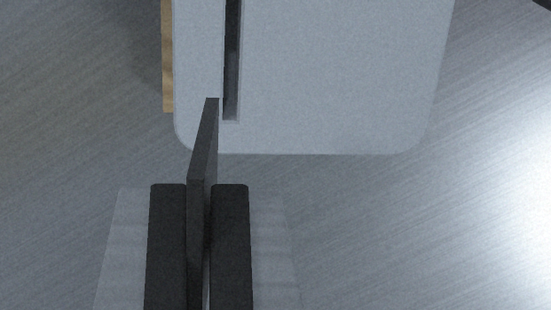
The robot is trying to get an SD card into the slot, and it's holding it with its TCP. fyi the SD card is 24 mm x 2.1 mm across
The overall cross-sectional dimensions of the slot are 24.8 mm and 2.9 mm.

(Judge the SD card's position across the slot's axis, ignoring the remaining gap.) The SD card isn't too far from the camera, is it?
Yes, it is.

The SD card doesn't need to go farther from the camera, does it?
No, it doesn't.

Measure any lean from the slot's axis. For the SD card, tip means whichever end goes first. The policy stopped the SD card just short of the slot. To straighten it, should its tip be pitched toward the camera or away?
Its tip should be pitched toward the camera.

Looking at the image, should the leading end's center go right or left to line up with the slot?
Right

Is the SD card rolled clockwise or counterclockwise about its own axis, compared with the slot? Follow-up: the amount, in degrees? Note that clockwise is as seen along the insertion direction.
0.0°

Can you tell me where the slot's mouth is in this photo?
(231, 61)

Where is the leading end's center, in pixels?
(211, 167)

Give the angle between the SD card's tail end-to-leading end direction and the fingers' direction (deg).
28.9

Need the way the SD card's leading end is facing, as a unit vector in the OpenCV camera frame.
[0.09, -0.48, 0.87]

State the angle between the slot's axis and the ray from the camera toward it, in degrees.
18.8

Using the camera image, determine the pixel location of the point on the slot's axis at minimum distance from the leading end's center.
(237, 114)

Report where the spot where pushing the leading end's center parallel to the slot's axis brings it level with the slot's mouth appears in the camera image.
(210, 108)
